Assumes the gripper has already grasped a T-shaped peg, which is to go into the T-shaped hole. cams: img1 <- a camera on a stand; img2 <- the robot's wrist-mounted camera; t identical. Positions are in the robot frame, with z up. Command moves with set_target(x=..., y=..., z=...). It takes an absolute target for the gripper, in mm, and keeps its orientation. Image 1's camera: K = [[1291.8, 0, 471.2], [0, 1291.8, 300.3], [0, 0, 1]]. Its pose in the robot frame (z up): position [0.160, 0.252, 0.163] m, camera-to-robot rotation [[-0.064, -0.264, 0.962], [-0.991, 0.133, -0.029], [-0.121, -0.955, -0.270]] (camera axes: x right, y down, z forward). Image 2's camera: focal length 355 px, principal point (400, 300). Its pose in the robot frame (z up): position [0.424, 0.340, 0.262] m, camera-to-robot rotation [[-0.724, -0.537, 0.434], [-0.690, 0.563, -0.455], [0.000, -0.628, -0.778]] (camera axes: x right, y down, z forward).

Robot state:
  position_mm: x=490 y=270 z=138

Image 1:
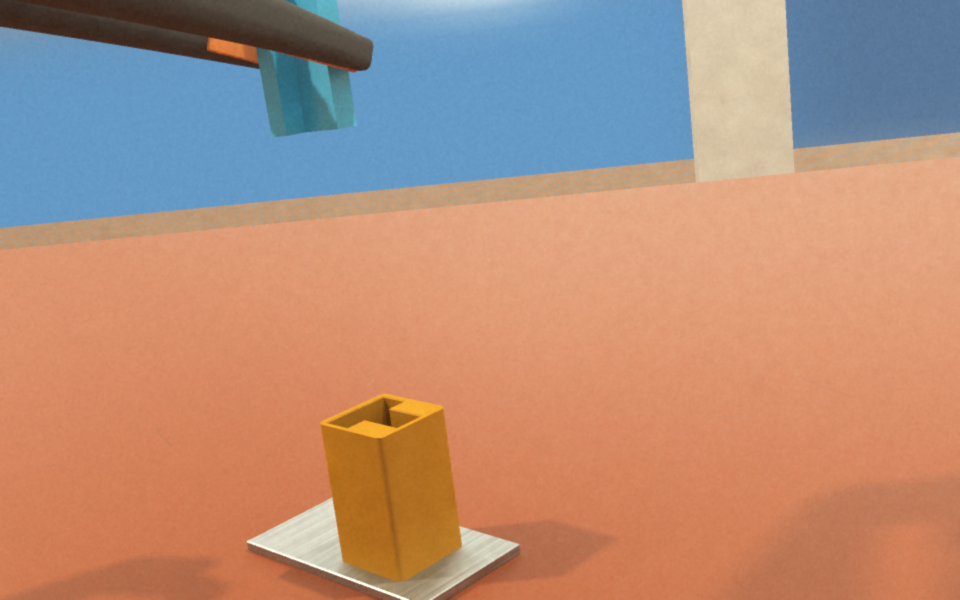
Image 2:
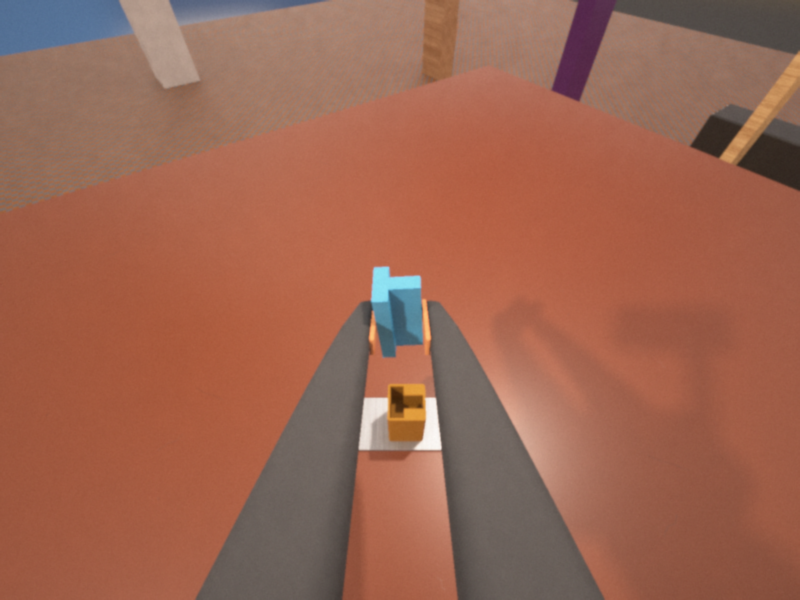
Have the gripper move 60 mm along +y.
set_target(x=490, y=330, z=138)
